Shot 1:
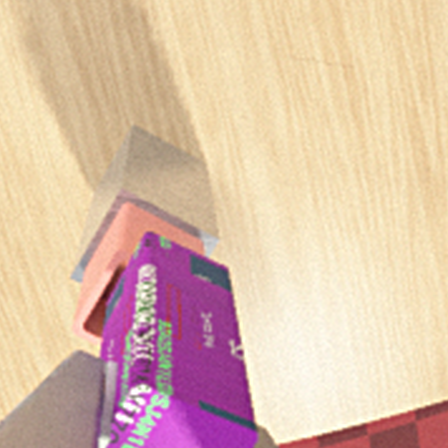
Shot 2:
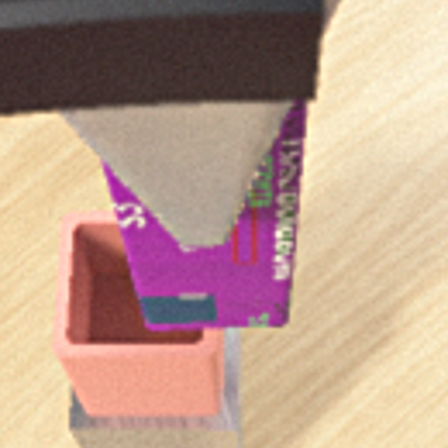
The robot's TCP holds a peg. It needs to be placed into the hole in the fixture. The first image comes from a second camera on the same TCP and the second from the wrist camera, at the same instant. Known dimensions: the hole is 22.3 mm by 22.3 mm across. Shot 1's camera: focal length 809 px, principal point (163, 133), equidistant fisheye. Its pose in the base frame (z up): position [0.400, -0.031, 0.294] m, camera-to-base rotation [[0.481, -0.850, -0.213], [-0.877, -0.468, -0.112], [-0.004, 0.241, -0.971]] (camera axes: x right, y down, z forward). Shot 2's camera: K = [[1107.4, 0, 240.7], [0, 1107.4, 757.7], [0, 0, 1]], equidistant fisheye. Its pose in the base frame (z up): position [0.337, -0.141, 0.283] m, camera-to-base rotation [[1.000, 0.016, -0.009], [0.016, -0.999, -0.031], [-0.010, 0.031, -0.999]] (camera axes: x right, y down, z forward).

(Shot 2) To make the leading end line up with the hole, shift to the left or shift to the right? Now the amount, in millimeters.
left, 13 mm

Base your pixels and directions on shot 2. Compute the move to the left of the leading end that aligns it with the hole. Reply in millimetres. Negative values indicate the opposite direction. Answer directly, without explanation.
13

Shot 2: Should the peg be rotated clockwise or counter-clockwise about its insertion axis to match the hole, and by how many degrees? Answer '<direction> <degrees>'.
clockwise 2

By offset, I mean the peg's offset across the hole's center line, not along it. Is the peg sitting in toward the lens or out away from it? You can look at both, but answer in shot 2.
in

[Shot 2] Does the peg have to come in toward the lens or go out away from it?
out
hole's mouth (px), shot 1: (140, 314)
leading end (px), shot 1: (167, 288)
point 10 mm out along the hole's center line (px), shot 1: (138, 333)
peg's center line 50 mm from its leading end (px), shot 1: (168, 405)
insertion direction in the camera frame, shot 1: [0.00, -0.24, 0.97]
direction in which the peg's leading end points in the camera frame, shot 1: [0.00, -0.24, 0.97]
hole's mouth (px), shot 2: (137, 281)
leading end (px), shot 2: (216, 263)
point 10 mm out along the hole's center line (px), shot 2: (130, 256)
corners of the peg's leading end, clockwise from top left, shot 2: (145, 204), (285, 200), (289, 327), (144, 331)
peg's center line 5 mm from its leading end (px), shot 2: (215, 250)
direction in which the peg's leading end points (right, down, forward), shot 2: [0.01, -0.03, 1.00]
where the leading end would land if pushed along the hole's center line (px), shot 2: (217, 284)
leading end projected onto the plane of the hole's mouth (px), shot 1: (167, 273)

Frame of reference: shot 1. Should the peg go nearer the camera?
No

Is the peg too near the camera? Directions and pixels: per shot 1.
Yes

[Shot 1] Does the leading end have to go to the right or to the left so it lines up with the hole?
left
